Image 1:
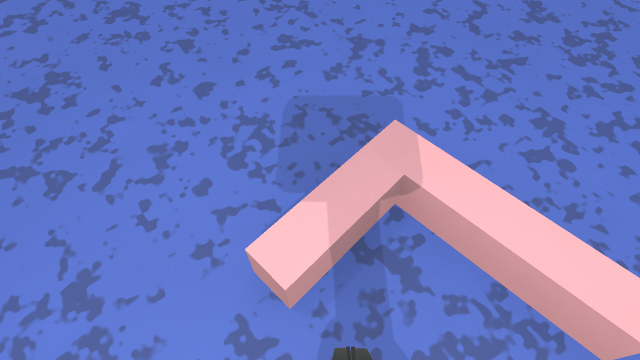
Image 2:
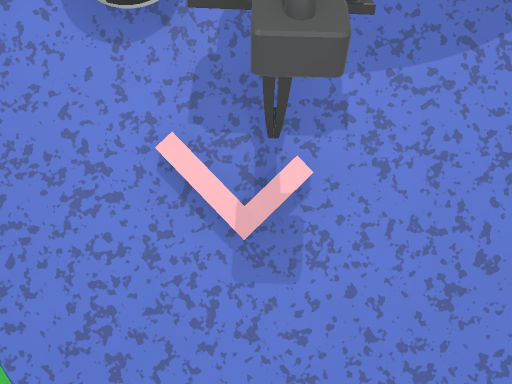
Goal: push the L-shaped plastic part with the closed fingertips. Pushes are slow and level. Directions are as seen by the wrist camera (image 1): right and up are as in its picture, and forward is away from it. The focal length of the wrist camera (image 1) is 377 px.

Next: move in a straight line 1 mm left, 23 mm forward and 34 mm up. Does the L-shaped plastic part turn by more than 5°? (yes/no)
yes

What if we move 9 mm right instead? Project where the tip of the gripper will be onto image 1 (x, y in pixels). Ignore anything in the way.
[389, 354]

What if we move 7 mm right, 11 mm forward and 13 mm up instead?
[372, 284]
